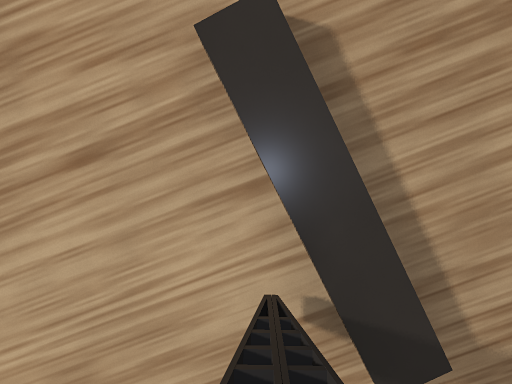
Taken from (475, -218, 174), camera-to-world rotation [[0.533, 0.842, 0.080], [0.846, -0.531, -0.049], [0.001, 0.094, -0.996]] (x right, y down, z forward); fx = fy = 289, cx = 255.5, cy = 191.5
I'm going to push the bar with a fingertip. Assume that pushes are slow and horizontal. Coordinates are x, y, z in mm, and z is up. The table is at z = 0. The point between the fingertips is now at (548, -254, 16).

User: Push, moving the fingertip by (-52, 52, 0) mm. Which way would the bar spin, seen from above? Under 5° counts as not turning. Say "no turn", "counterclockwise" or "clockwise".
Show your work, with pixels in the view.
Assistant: The push goes from (270, 308) to (301, 182).
In the view, it goes mostly up.
The center of mass is at (325, 204).
The push's line passes left of the center of mass.
Pushing up, left of the center of mass, turns it clockwise.
Answer: clockwise

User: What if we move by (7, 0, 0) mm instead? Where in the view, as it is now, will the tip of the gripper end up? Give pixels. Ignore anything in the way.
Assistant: (277, 317)

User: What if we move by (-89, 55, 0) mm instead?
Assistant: (269, 121)
